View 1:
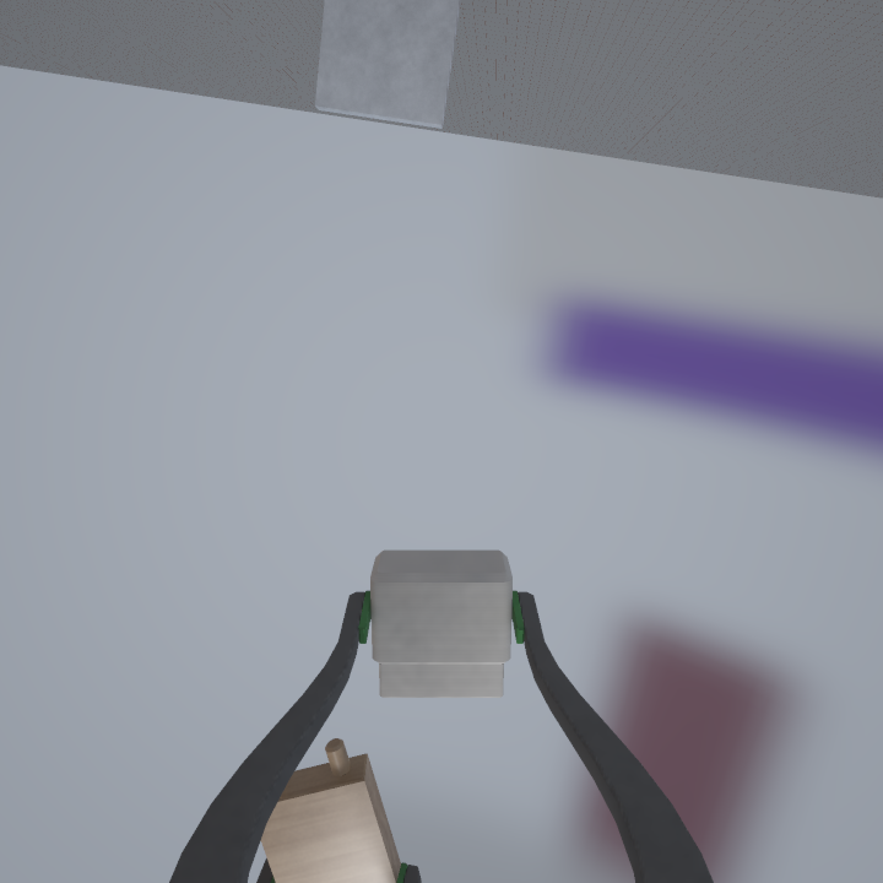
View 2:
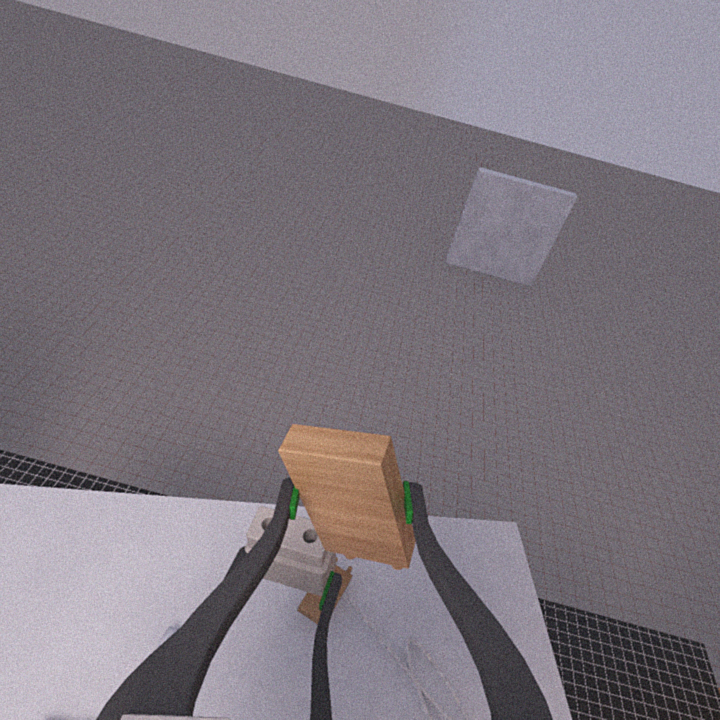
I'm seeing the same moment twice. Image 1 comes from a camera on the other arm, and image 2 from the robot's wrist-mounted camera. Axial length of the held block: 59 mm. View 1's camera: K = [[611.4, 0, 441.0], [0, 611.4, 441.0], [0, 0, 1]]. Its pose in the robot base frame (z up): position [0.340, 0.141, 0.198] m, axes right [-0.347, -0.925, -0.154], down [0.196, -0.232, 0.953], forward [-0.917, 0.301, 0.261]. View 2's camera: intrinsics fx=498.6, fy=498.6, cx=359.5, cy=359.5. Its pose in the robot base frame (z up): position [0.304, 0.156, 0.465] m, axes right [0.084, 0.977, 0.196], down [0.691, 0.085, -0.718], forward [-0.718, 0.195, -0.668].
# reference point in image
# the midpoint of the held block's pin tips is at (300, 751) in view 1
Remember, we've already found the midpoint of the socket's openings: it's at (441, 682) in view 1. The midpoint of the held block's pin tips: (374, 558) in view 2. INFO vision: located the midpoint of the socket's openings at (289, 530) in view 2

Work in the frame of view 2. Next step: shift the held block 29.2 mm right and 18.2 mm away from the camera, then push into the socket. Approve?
Not yet. That move goes the wrong way. Tilt the held block's back end 13 deg right and 4 deg toward the camera, pivoting on its tip. Turn it 3 deg counterclockwise, as seen from its back end. Move the held block 29.2 mm left and 18.2 mm away from the camera. Then push it straight in.
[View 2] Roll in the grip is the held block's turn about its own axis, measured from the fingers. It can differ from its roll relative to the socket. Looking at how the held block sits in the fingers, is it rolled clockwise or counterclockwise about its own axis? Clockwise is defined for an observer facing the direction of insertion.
clockwise
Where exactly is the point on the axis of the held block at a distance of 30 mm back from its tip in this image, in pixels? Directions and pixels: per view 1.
(334, 854)
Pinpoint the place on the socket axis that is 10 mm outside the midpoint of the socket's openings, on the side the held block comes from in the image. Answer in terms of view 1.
(441, 717)
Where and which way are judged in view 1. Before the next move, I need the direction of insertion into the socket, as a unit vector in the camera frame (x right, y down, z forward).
[0.00, -0.98, -0.22]
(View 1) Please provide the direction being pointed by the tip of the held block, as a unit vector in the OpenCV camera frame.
[-0.23, -0.95, -0.20]
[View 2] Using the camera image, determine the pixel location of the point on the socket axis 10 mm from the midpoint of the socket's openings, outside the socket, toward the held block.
(287, 516)
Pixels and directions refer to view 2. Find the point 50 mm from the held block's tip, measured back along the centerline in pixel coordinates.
(341, 464)
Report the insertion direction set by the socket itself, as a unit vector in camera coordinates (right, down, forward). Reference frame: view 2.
[-0.03, 0.73, 0.69]
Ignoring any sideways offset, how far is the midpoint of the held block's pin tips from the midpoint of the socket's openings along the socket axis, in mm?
13.2 mm
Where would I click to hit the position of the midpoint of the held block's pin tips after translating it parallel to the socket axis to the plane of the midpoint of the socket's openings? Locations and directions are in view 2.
(372, 576)
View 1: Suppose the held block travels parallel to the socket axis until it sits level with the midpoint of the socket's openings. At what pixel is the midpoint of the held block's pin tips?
(297, 702)
